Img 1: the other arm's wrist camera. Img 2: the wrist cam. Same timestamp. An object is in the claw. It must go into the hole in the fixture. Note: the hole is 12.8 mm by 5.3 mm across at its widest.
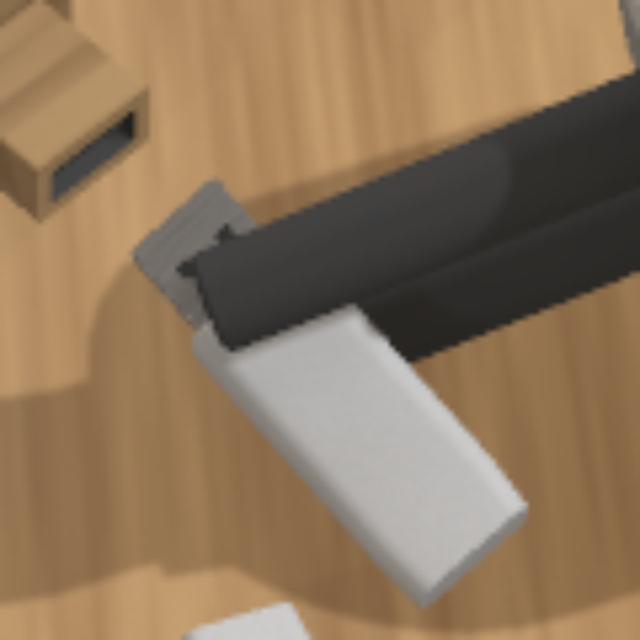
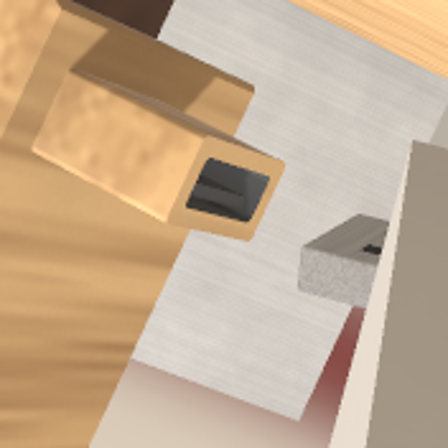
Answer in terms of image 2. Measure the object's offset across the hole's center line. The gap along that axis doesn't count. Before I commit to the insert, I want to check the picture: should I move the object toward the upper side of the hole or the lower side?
Move it toward the upper side in the picture.

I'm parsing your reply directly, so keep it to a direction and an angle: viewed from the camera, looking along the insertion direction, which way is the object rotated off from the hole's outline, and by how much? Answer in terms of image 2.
counterclockwise 21°

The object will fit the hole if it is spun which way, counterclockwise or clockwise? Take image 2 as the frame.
clockwise

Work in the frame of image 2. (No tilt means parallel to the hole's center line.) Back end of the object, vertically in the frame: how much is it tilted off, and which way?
12°, up
